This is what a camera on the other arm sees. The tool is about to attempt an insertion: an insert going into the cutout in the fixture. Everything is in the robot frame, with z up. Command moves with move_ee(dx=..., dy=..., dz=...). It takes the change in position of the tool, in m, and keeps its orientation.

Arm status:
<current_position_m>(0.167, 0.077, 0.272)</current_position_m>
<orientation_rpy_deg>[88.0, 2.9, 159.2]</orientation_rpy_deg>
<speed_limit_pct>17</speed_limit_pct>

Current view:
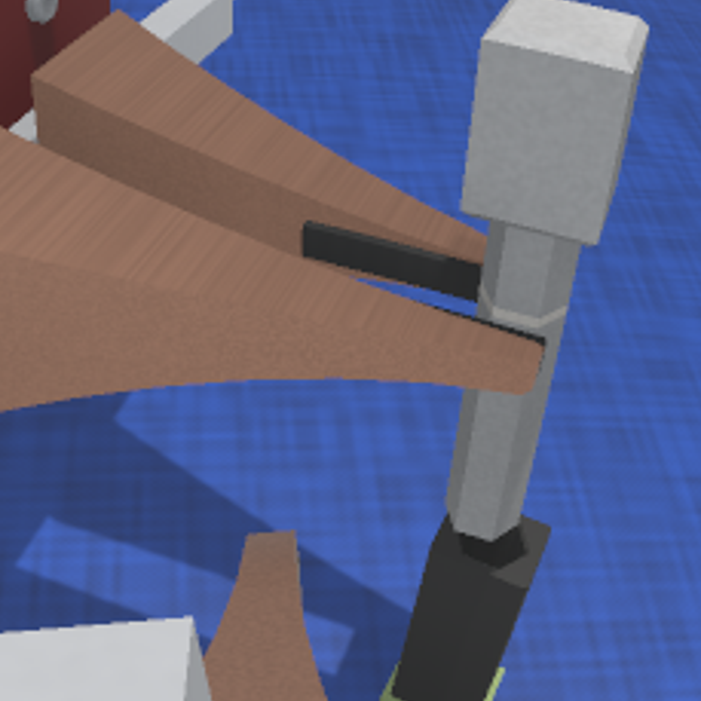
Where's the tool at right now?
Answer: (0.167, 0.077, 0.272)

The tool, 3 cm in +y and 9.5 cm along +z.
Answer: move_ee(dx=0.000, dy=0.030, dz=0.095)
